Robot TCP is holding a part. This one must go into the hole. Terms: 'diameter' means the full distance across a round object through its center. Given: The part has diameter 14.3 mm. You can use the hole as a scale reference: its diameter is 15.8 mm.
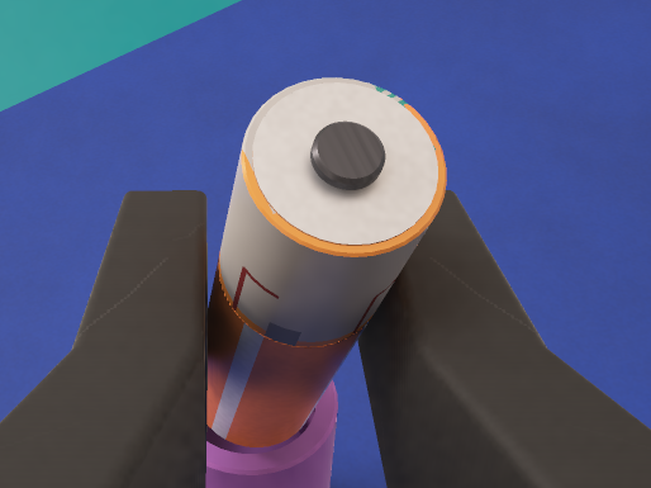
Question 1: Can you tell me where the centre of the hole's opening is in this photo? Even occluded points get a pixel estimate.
(249, 397)
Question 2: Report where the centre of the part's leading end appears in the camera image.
(253, 388)
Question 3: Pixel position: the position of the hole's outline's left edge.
(183, 397)
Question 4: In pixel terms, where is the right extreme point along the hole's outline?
(316, 397)
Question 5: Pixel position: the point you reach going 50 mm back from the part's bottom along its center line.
(345, 160)
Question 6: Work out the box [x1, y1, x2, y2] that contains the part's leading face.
[192, 331, 314, 448]
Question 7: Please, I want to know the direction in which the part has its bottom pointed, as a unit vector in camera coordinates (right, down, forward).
[-0.08, 0.40, 0.91]
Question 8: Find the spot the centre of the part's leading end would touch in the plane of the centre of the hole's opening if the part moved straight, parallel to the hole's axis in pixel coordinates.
(253, 400)
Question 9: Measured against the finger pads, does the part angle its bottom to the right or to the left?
left
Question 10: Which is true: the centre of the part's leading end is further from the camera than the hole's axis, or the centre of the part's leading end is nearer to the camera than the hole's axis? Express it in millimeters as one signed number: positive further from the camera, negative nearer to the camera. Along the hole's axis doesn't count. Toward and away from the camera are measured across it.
-0.5
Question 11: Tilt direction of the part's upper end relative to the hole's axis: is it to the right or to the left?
right
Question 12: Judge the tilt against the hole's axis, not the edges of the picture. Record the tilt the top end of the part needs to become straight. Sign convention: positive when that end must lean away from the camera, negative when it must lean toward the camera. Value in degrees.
19°
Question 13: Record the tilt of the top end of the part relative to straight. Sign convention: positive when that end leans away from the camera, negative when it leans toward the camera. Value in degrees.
-19°
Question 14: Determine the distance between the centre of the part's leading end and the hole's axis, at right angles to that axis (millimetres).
0.7 mm
